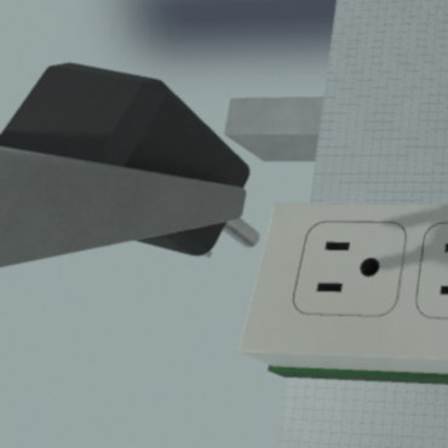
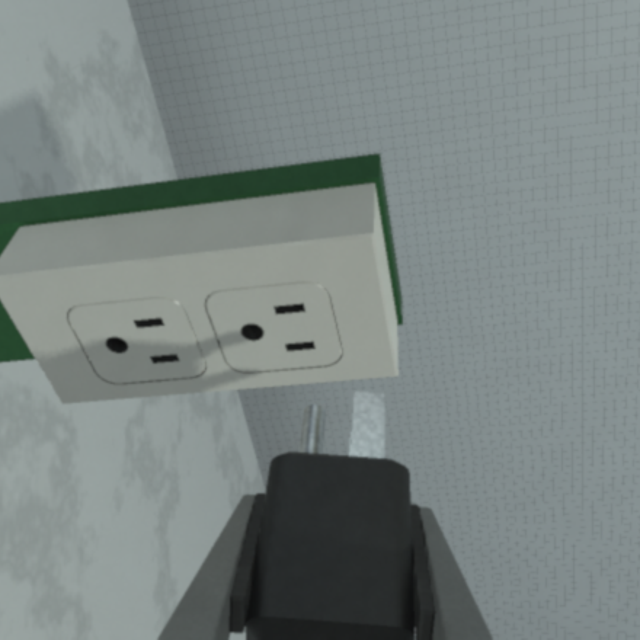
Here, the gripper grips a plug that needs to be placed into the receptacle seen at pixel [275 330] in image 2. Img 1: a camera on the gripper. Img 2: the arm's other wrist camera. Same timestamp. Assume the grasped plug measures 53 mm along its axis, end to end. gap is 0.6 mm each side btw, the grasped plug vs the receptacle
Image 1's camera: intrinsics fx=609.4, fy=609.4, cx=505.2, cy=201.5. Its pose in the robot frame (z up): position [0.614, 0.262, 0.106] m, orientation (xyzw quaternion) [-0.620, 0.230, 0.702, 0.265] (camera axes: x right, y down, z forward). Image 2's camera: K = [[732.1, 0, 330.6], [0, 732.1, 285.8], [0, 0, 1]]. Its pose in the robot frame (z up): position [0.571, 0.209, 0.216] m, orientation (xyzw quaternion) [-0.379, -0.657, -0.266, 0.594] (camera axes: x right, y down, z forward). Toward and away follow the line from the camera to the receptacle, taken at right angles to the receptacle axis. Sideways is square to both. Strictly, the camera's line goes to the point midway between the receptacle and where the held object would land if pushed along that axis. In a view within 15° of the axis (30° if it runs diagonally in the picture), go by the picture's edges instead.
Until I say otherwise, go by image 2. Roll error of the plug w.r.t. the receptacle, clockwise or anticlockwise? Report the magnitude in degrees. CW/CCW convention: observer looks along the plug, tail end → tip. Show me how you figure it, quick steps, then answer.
Across its tip, its midline runs from (303, 409) to (381, 415)
Matched to the receptacle, that would run from (304, 415) to (381, 409)
So it's rolled about 12° clockwise
=> clockwise, 12°
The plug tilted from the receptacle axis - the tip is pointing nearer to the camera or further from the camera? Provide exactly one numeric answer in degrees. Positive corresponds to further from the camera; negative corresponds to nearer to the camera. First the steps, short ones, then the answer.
Tip at (342, 412)
30 mm back along its center line: (334, 539)
If it were straight, that would be at (335, 540)
The difference has a component of 0.5 px nearer to the camera
At about 3.12 px/mm, that's 0.5 / 3.12 = 0.2 mm
Its tail end leans asin(0.2 / 30) = 0° that way
=> 0
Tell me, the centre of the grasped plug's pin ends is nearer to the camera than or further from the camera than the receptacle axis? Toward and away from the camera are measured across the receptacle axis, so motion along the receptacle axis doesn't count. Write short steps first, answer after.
Image 2: tip at (342, 412), receptacle at (275, 330)
Image 1: tip at (230, 234), receptacle at (350, 266)
Let g be the gap along the axis, d the offset away from image 2's camera, and s the offset to the right in image 2
s ≈ 17.5 mm
In image 2 it looks 14.8 mm out along the axis: 0.68 g + 0.73 d - 0.05 s = 14.8
In image 1 it looks 14.5 mm across the axis (down is positive): -0.91 d + 0.4 s = 14.5
Solving: g = 31.9 mm, d = -8.2 mm
=> nearer
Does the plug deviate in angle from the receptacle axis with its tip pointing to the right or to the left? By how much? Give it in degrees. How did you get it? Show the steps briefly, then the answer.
Tip at (342, 412)
30 mm back along its center line: (334, 539)
If it were straight, that would be at (335, 540)
The difference has a component of 0.8 px to the left
At about 5.58 px/mm, that's 0.8 / 5.58 = 0.1 mm
Its tail end leans asin(0.1 / 30) = 0° that way
=> 0°
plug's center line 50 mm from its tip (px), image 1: (82, 125)
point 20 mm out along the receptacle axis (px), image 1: (324, 241)
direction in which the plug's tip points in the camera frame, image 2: [0.06, -0.63, 0.78]
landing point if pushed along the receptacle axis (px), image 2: (348, 313)
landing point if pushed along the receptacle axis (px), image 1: (286, 275)
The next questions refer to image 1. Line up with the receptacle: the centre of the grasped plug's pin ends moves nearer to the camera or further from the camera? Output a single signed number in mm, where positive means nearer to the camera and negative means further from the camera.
13.8
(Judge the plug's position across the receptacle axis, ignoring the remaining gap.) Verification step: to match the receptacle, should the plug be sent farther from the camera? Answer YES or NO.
NO
